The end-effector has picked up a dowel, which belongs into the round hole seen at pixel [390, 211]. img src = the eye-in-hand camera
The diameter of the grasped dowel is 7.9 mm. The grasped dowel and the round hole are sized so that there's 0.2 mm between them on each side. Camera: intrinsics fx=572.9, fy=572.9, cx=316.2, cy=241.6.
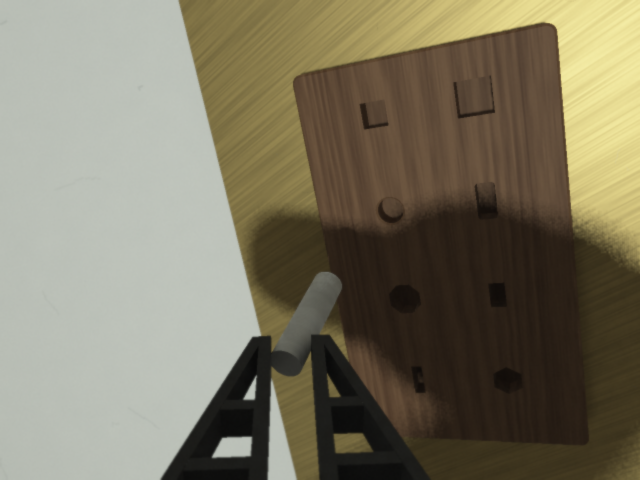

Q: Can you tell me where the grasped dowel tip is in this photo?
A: (328, 283)

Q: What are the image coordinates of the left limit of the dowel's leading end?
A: (314, 281)

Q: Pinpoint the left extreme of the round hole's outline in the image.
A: (377, 209)

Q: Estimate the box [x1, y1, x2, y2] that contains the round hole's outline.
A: [377, 198, 403, 223]

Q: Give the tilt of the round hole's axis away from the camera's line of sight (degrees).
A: 20.7

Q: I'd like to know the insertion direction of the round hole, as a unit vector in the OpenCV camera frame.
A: [0.34, -0.32, 0.88]

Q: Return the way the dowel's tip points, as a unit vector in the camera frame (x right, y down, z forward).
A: [0.33, -0.53, 0.78]

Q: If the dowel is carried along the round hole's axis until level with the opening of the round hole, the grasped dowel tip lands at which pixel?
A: (364, 239)

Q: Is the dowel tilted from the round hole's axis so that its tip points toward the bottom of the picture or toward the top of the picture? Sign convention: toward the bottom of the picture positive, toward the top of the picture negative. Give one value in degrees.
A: -13.1

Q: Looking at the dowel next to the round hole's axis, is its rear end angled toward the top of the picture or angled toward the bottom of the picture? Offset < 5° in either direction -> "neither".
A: down

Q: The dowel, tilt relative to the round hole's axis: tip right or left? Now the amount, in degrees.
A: 0.1° right

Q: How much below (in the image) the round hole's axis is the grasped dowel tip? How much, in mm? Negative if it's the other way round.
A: 10

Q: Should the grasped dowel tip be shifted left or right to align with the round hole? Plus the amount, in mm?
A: 8 mm right
